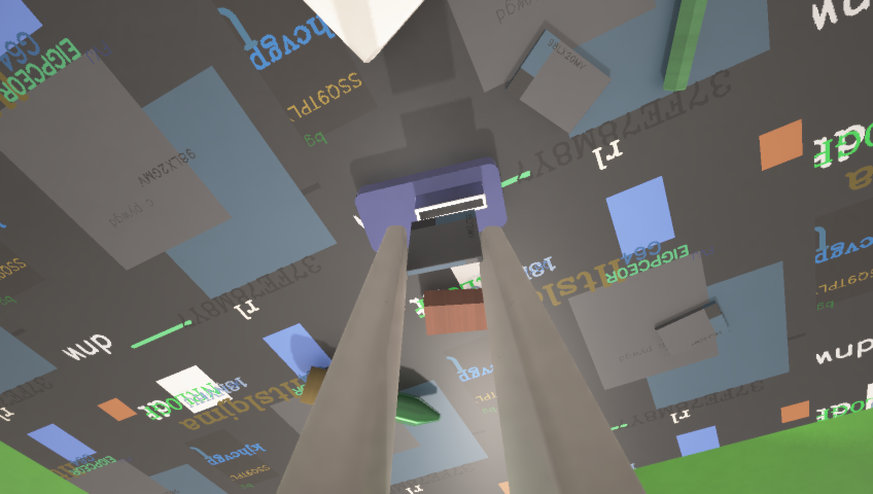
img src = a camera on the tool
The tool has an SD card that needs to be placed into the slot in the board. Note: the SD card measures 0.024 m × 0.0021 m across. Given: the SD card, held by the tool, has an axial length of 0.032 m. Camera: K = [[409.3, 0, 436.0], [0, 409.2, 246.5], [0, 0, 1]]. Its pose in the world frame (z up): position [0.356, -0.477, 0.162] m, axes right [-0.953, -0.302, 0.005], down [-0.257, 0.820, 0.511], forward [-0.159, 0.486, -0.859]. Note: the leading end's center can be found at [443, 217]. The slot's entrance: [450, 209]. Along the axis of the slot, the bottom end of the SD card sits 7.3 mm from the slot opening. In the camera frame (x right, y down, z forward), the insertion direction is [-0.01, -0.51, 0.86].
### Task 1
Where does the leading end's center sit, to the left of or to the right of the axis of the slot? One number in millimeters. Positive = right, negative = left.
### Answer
-3.1
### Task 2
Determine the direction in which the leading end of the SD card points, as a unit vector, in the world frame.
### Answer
[0.00, -0.02, -1.00]
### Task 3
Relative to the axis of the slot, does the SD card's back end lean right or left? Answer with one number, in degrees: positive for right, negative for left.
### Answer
-1
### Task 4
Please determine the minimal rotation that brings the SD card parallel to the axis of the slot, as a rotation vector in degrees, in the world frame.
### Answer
[1, 0, 0]
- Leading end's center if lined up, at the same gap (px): [451, 217]
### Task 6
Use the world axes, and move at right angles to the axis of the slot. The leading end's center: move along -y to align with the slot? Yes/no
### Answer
Yes
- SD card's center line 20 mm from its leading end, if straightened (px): [444, 244]
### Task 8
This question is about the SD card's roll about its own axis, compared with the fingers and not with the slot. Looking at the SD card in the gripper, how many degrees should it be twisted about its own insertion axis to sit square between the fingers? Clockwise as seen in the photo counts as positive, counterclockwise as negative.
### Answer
14°
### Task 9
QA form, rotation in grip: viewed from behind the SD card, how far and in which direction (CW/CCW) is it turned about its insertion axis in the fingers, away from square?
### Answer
14° CCW
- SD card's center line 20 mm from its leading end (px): [444, 245]
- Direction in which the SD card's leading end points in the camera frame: [0.00, -0.53, 0.85]
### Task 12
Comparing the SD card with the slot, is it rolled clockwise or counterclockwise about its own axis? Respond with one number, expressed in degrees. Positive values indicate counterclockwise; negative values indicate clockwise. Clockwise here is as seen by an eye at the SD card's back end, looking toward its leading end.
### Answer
0
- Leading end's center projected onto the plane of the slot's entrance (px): [442, 209]
